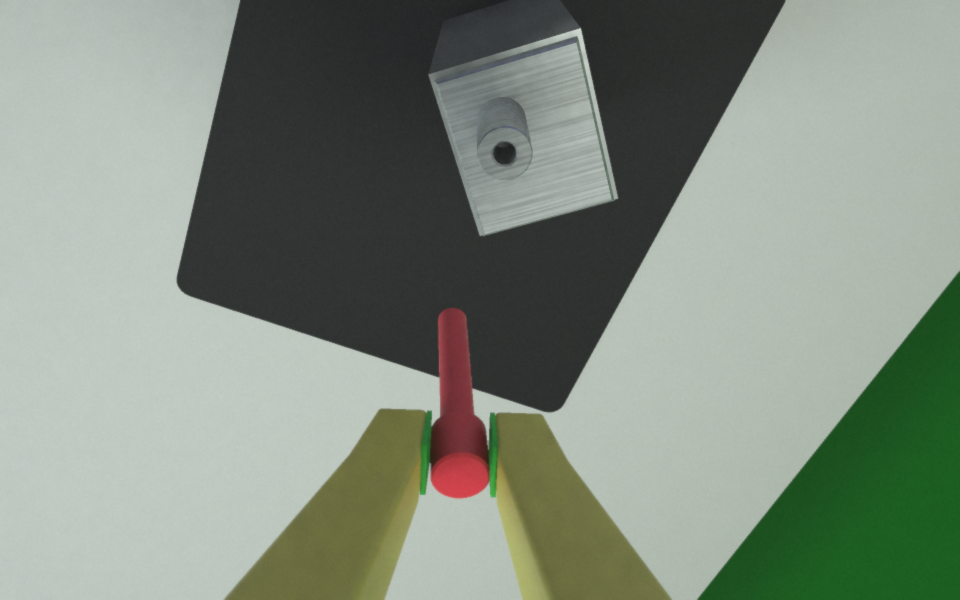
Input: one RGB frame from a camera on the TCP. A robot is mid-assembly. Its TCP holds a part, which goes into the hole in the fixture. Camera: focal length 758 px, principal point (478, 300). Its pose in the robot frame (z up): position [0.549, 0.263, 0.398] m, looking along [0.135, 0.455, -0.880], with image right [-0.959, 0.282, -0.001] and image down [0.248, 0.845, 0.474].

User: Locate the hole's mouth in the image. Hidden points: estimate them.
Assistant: (504, 154)
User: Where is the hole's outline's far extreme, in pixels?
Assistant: (504, 165)
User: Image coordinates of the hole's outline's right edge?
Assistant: (516, 153)
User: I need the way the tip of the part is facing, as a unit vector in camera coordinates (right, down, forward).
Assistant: [-0.06, -0.49, 0.87]
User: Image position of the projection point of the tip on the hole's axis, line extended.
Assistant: (513, 244)
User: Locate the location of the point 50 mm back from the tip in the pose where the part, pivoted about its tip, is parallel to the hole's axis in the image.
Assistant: (443, 454)
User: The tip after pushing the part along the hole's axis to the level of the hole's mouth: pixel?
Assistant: (459, 214)
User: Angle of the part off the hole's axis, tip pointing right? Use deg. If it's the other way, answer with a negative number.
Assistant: -3.4
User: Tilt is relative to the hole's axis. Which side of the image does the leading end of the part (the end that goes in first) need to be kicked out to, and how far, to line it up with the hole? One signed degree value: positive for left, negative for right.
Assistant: -3.4°
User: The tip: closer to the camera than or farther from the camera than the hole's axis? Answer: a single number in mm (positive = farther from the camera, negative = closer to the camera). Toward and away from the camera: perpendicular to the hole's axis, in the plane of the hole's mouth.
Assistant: 19.7
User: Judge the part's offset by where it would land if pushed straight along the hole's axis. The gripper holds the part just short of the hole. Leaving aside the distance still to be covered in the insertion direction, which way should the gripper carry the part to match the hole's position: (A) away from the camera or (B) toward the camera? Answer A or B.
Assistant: B
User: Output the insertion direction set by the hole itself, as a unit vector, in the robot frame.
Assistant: [0.00, 0.00, -1.00]
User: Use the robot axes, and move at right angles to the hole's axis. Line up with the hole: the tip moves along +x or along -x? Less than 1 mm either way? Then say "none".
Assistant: -x
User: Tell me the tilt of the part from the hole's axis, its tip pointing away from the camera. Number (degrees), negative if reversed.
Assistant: -1.0
